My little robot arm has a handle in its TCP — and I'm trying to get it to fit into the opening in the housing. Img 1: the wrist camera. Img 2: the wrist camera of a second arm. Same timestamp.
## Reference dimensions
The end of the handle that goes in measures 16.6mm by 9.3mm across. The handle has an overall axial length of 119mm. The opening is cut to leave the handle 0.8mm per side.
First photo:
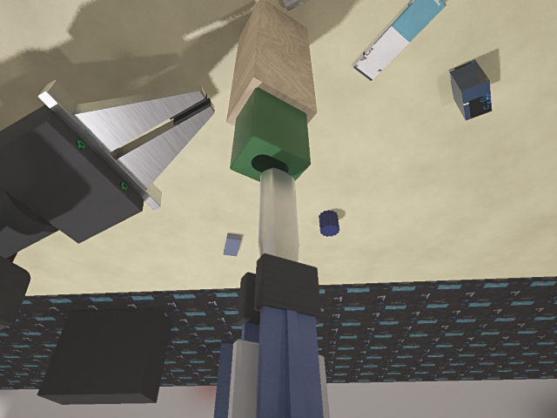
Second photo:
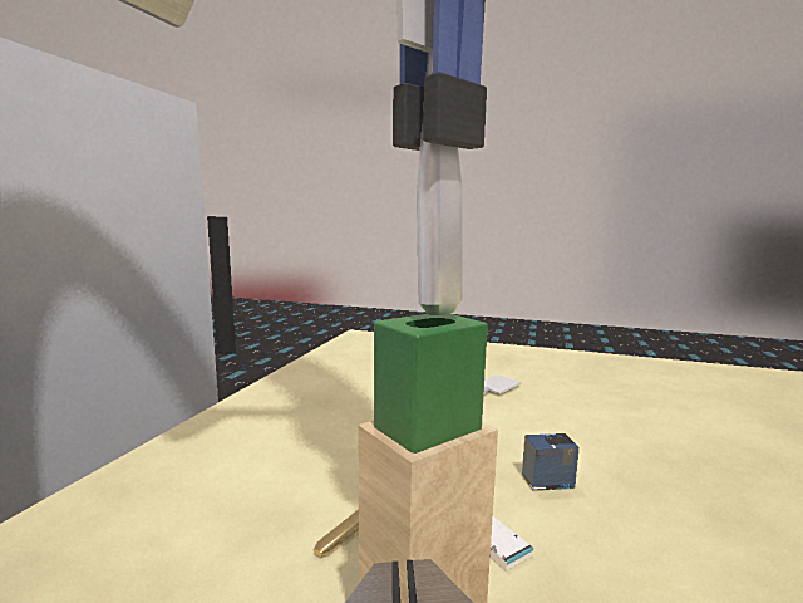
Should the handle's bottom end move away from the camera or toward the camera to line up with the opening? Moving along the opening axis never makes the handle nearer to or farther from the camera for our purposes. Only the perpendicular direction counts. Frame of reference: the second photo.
Toward
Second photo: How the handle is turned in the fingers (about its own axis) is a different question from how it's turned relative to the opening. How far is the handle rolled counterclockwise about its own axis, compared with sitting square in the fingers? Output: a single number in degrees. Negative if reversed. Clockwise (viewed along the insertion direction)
-1.2
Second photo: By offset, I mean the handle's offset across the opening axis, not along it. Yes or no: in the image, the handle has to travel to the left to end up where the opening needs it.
Yes
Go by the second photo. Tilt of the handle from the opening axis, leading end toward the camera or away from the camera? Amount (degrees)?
Toward, 1.5°
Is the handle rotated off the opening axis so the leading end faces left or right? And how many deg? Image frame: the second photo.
Right, 2.3°
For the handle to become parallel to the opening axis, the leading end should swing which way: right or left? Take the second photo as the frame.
Left
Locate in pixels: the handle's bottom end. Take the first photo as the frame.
(277, 174)
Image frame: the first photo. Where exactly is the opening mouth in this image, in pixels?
(270, 166)
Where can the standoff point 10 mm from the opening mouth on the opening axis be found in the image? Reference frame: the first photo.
(269, 182)
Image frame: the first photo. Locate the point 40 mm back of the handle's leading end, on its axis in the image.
(278, 245)
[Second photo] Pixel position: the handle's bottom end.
(440, 313)
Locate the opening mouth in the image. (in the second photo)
(430, 322)
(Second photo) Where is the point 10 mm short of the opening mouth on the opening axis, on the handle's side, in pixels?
(431, 292)
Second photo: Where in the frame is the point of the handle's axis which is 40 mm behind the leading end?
(439, 188)
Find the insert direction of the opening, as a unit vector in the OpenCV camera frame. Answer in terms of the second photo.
[-0.01, 0.98, 0.21]
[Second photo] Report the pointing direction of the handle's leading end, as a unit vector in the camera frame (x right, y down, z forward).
[0.02, 0.98, 0.18]
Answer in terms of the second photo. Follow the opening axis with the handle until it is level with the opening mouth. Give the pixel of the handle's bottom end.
(440, 321)
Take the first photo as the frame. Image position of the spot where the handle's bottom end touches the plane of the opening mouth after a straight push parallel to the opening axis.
(277, 169)
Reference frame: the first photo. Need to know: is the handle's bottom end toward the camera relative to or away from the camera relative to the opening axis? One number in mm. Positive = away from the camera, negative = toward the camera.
2
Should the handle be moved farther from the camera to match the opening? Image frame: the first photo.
No
